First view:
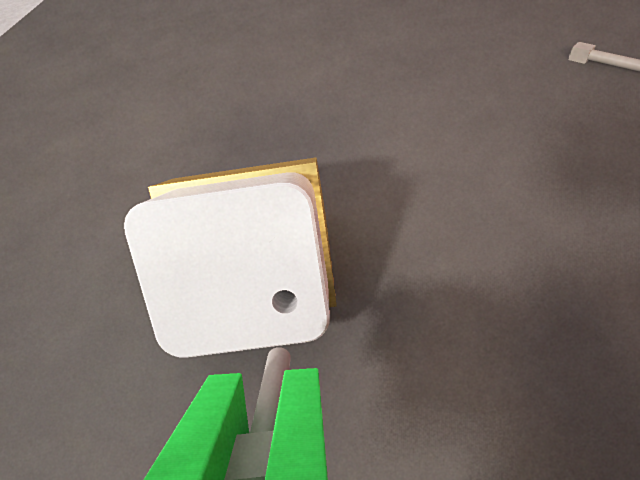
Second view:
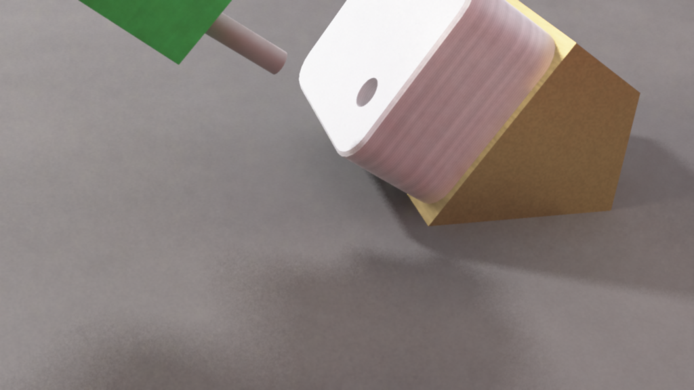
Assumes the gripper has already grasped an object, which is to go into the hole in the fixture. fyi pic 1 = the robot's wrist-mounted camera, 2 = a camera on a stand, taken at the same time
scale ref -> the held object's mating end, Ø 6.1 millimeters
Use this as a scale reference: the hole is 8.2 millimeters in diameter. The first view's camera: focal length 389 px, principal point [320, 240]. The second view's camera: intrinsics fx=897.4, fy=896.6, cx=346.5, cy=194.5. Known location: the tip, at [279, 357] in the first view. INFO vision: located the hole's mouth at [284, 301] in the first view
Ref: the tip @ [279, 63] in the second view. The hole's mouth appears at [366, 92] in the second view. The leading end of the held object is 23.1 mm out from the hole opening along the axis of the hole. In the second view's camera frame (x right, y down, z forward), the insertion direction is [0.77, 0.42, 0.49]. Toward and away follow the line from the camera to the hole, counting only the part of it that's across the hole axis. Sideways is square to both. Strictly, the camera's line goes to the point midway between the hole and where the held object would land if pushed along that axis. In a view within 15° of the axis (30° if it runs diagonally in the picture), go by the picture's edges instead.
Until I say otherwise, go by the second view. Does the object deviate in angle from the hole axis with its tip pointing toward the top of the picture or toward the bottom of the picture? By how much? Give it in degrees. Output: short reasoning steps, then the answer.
Tip at [279, 63]
10 mm back along its center line: [244, 41]
If it were straight, that would be at [244, 41]
The difference has a component of 0.0 px toward the top of the picture
At about 4.36 px/mm, that's 0.0 / 4.36 = 0.0 mm
Its tail end leans asin(0.0 / 10) = 0° that way
Answer: 0 degrees
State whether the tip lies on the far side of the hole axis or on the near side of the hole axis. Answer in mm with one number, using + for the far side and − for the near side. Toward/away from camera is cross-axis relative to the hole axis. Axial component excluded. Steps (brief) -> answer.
The second view: tip at [279, 63], hole at [366, 92]
The first view: tip at [279, 357], hole at [284, 301]
Let g be the gap along the axis, d the offset away from the second view's camera, and s the offset downward in the second view
s ≈ 5.1 mm
In the second view it looks 21.1 mm out along the axis: 0.89 g + 0.46 d - 0.01 s = 21.1
In the first view it looks 1.6 mm across the axis (right is positive): -0.85 d + 0.53 s = 1.6
Solving: g = 23.1 mm, d = 1.3 mm
Answer: 1.3
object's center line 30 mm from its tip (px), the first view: [263, 446]
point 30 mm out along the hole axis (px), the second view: [268, 30]
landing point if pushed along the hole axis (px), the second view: [354, 108]
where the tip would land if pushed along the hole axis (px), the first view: [286, 316]
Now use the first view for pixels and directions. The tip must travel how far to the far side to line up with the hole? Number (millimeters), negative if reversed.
-5.0
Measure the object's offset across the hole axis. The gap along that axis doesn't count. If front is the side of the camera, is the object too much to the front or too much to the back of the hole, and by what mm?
Too much to the back, 5.0 mm.
